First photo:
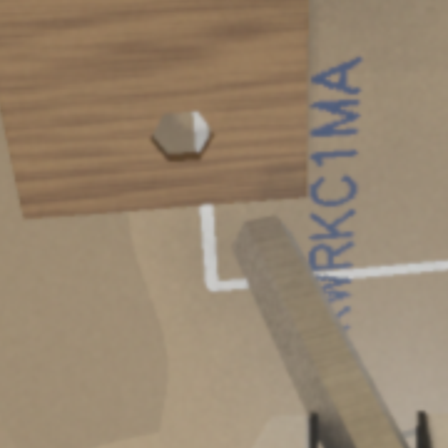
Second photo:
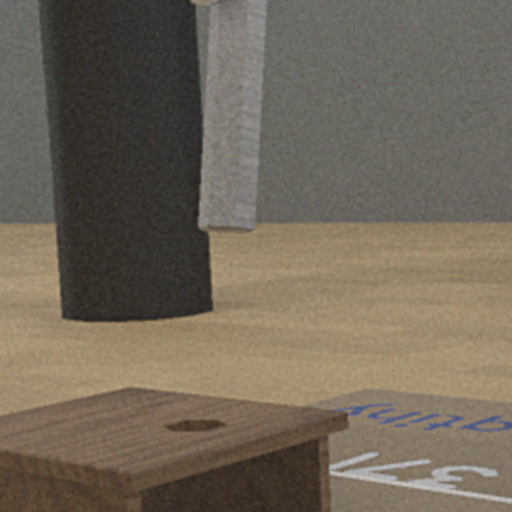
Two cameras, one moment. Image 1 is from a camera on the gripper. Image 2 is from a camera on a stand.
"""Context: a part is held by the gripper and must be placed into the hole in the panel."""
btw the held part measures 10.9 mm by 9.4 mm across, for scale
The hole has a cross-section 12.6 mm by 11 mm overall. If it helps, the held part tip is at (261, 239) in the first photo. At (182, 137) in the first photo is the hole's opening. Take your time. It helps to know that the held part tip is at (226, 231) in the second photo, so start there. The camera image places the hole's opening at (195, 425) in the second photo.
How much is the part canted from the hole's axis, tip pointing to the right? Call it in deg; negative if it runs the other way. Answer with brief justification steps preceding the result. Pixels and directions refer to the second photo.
Tip at (226, 231)
30 mm back along its center line: (234, 75)
If it were straight, that would be at (218, 72)
The difference has a component of 16.4 px to the right
At about 5.27 px/mm, that's 16.4 / 5.27 = 3.1 mm
Its tail end leans asin(3.1 / 30) = 6° that way, so its tip points to the left
Answer: -6

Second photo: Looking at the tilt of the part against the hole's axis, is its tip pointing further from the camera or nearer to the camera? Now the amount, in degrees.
8 degrees nearer

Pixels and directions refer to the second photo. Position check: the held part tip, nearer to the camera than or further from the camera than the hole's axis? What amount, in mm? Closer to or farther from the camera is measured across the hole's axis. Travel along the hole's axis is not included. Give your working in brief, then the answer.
The second photo: tip at (226, 231), hole at (195, 425)
The first photo: tip at (261, 239), hole at (182, 137)
Let g be the gap along the axis, d the offset away from the second photo's camera, and s the offset to the right in the second photo
s ≈ 7.7 mm
In the second photo it looks 36.5 mm out along the axis: 0.98 g + 0.2 d = 36.5
In the first photo it looks 11.4 mm across the axis (right is positive): 0.74 d + 0.67 s = 11.4
Solving: g = 35.5 mm, d = 8.4 mm
Answer: 8.4 mm further

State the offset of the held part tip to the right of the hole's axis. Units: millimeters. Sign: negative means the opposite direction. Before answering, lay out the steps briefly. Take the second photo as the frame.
Tip at (226, 231), hole at (195, 425)
Gap along the axis ≈ 35.5 mm
Pushed straight in, it lands at (235, 415)
Its miss has a component of 40.6 px to the right
Scale that way ≈ 5.26 px/mm
Offset = 40.6 / 5.26 = 7.7 mm
Answer: 7.7
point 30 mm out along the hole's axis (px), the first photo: (191, 226)
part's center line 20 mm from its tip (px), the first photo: (297, 311)
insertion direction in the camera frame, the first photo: [-0.19, -0.61, 0.77]
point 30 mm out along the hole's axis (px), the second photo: (187, 265)
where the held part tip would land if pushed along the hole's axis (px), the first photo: (240, 133)
